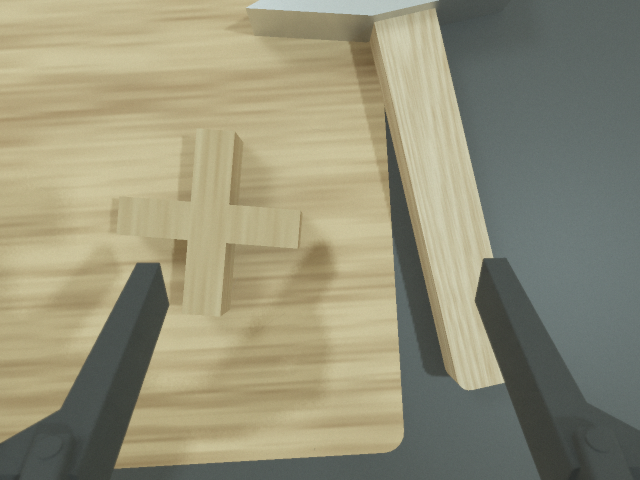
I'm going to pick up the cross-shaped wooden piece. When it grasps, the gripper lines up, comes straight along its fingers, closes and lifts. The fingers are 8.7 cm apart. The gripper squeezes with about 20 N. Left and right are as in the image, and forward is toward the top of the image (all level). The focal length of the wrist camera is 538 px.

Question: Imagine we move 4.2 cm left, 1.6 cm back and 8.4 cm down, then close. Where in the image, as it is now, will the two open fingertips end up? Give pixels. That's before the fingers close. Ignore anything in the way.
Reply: (123, 307) and (324, 305)

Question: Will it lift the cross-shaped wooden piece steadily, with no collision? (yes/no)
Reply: yes

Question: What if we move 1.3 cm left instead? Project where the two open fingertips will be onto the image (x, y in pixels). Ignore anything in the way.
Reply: (117, 284) and (431, 280)

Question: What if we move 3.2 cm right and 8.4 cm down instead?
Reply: (295, 270) and (496, 267)

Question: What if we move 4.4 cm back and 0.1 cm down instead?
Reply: (165, 441) and (478, 437)

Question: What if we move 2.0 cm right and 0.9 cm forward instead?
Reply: (238, 250) and (551, 246)
